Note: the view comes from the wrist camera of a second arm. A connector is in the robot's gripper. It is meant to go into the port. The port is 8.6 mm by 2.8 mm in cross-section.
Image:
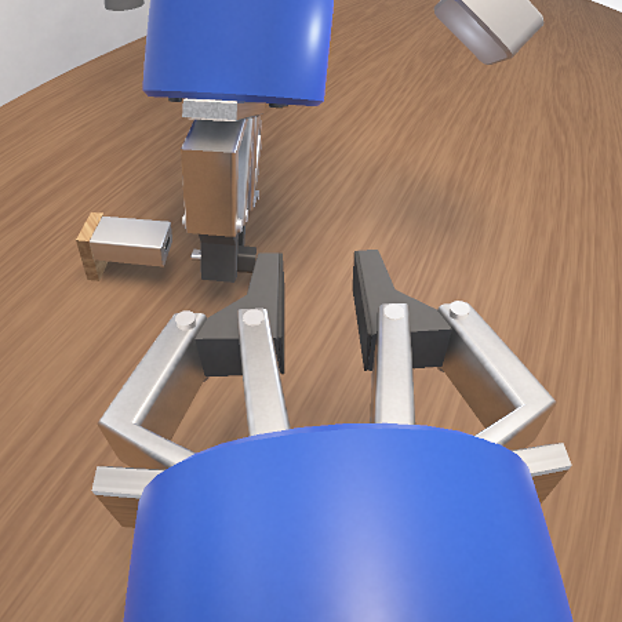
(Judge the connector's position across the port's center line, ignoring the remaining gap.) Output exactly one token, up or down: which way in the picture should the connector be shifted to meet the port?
up
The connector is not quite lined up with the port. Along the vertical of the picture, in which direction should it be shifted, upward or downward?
Upward
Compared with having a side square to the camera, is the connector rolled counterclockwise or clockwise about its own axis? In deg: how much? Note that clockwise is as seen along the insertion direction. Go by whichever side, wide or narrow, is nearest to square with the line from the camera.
Unclear from this view: probably between 3.0 degrees clockwise and 29.0 degrees counterclockwise. I'd look again from closer, or from another side.
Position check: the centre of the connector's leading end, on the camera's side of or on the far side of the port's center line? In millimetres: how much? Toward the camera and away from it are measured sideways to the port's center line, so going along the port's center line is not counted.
Can't tell exactly from this view: somewhere between 1.0 mm to the camera's side and 9.0 mm to the far side. I'd look again from closer, or from another side.
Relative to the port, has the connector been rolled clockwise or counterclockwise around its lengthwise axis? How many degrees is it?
Can't tell exactly from this view: somewhere between 51.0 degrees clockwise and 20.0 degrees clockwise. A closer look or another angle would help.
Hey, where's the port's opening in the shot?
(167, 244)
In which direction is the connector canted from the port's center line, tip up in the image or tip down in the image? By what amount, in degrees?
up, 0.1 degrees
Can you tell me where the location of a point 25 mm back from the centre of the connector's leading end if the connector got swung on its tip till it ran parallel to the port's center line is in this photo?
(253, 259)
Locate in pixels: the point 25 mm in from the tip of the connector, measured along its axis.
(253, 259)
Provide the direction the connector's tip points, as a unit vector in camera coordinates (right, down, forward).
[-0.99, -0.09, -0.14]
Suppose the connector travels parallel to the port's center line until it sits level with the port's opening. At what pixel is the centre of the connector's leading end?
(168, 252)
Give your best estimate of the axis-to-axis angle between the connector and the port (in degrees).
4.1 degrees
